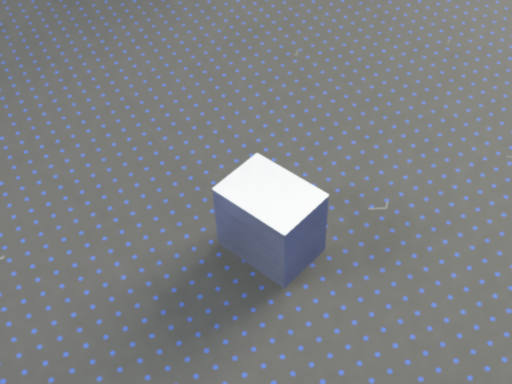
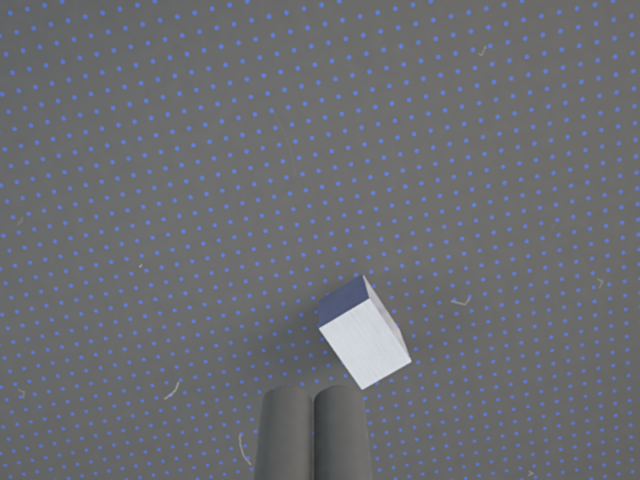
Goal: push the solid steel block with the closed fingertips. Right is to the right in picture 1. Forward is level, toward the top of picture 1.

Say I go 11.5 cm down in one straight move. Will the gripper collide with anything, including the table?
No.
